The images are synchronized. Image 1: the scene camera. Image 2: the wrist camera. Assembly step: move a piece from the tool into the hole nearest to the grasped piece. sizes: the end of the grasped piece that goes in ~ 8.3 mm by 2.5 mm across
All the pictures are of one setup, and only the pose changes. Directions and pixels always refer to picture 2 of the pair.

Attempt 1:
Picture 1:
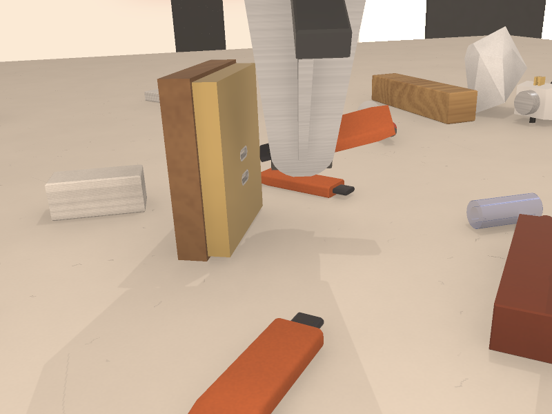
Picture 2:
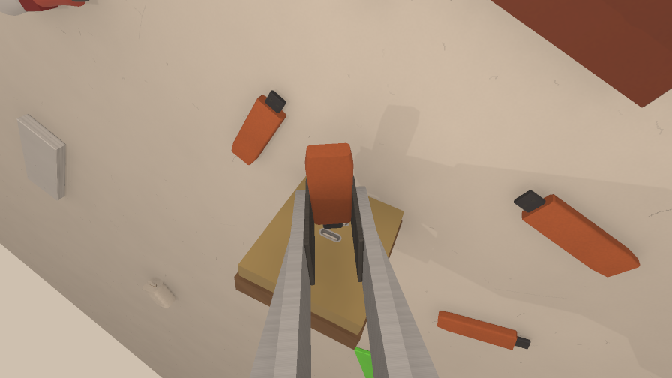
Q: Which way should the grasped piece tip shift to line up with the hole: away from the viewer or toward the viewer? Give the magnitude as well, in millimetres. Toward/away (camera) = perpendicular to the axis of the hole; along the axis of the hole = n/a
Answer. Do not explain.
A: 0 mm
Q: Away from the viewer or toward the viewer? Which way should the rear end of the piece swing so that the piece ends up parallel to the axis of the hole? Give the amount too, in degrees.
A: 13.0 degrees away
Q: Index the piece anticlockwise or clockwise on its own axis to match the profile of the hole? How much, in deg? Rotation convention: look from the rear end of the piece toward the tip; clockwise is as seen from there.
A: 27.5 degrees clockwise
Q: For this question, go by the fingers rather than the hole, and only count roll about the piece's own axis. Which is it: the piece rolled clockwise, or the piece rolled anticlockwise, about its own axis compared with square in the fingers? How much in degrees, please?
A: 0.0 degrees
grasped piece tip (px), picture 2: (333, 225)

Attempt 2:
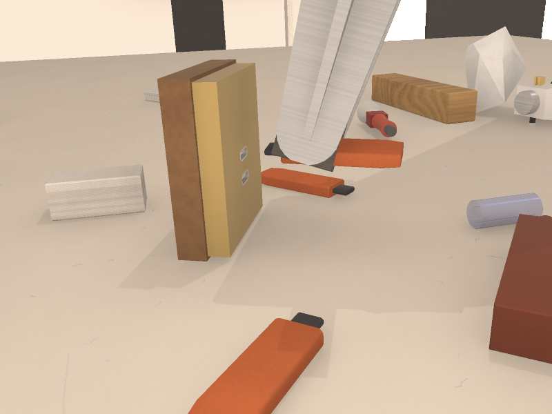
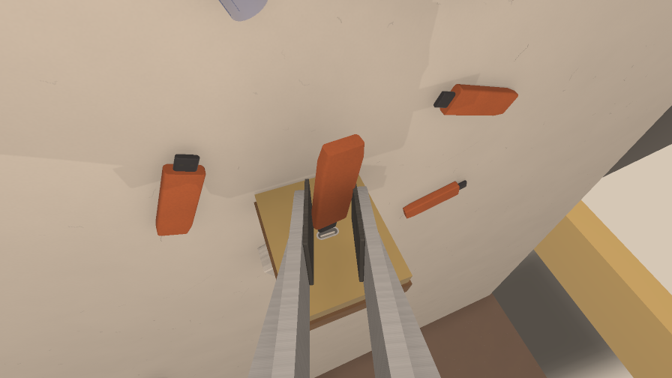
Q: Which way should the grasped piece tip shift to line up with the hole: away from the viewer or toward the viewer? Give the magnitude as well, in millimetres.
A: 2 mm away
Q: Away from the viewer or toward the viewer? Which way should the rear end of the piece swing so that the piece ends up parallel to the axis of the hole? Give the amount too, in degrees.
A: 2.2 degrees toward
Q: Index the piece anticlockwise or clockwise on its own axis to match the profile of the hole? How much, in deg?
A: 8.1 degrees clockwise
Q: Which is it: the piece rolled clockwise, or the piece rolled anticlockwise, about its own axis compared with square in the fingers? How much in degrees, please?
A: 26.2 degrees anticlockwise
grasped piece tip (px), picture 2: (326, 227)

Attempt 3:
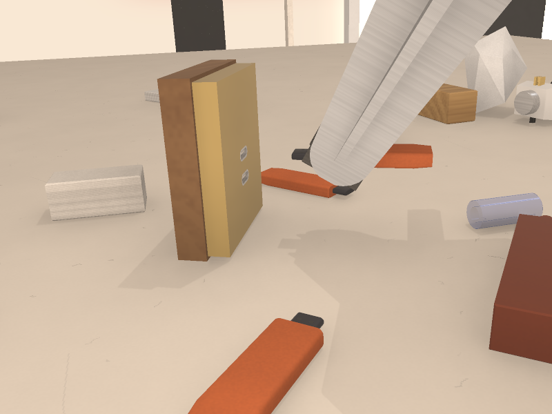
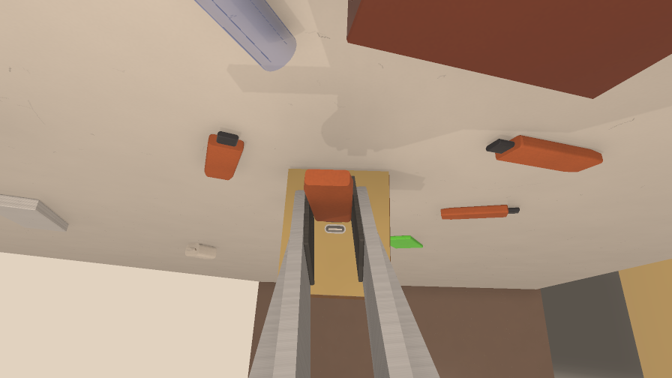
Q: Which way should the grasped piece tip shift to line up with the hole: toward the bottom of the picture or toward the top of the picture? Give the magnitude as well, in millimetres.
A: 0 mm
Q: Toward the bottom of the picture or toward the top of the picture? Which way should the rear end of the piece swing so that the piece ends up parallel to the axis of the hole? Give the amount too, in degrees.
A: 0.0 degrees
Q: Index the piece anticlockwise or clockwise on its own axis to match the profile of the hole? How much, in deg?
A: 0.0 degrees
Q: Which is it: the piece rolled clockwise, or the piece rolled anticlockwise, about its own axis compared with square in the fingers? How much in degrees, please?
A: 6.1 degrees clockwise
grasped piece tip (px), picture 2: (333, 219)
